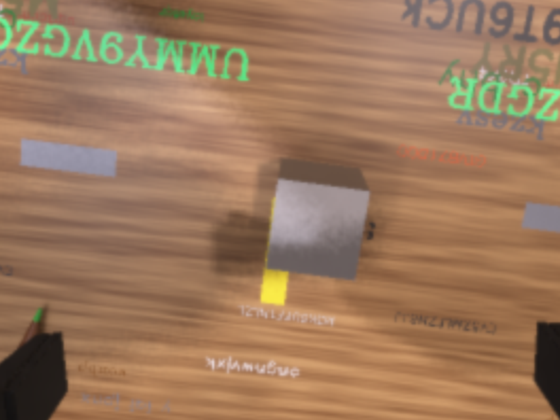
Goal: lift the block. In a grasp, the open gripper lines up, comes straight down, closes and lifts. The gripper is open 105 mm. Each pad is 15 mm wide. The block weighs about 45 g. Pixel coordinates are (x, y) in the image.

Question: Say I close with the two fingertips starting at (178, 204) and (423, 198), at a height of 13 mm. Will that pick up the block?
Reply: Yes.
